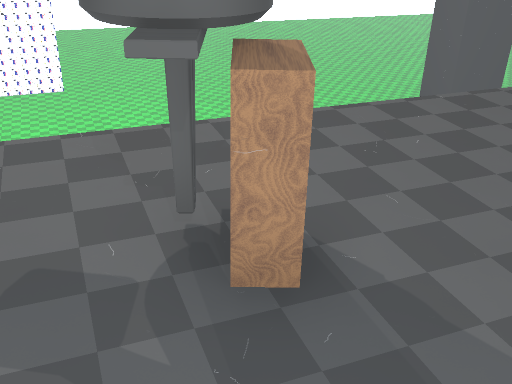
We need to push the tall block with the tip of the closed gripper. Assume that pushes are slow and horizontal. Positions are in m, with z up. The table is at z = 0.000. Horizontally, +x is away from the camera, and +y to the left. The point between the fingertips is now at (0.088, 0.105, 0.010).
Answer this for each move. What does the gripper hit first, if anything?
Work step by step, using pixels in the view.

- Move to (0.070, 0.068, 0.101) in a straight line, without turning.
Path of the gripper's tip: (186, 208) to (272, 21)
Height above the table: 0.010 m to 0.101 m
After 0.048 m, a finger hits the tall block at (232, 49).
Answer: The tall block
